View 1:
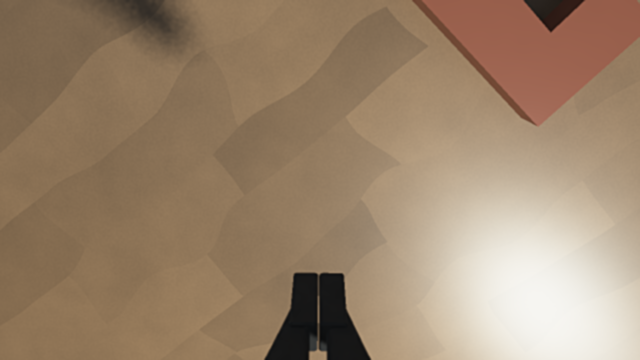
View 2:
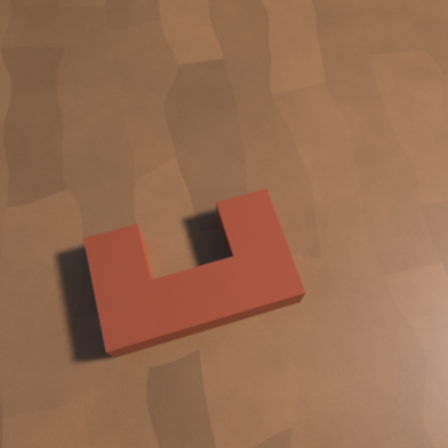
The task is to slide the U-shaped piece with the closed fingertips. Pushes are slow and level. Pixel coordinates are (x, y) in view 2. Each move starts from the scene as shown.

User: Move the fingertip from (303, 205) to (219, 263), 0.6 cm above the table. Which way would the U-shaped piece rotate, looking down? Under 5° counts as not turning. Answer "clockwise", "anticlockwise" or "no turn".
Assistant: no turn

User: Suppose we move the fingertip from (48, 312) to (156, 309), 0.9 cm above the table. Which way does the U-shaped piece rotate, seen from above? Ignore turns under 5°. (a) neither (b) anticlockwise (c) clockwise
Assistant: b

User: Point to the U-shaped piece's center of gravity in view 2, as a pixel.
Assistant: (195, 277)

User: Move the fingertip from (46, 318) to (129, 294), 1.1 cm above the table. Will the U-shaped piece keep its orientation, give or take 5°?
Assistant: Yes

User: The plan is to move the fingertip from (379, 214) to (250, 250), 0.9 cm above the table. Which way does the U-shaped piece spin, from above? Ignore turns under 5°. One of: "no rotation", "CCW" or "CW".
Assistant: no rotation

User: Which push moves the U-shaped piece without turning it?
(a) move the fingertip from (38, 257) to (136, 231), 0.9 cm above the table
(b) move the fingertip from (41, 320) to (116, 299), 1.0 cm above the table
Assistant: (b)

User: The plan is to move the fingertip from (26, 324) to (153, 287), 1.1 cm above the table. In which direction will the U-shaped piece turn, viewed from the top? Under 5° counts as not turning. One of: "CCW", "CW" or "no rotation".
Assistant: no rotation

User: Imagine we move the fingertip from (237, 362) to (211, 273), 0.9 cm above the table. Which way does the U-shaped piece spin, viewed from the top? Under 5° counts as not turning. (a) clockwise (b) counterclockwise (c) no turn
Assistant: b

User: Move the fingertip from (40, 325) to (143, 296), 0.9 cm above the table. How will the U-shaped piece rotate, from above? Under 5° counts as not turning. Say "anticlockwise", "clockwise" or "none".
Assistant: none

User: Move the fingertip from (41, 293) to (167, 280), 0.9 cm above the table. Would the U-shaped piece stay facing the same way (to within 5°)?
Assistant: Yes
